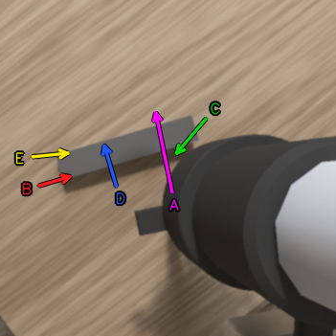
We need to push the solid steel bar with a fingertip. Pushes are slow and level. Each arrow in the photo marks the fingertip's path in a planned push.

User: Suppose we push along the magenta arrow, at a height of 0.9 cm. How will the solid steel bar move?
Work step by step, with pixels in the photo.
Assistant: The push goes from (172, 192) to (155, 112).
In the photo, it goes mostly up.
The center of mass is at (125, 147).
The push's line passes right of the center of mass.
Pushing up, right of the center of mass, turns it counterclockwise.
Answer: It slides, and turns counterclockwise by about 30° (seen from above).
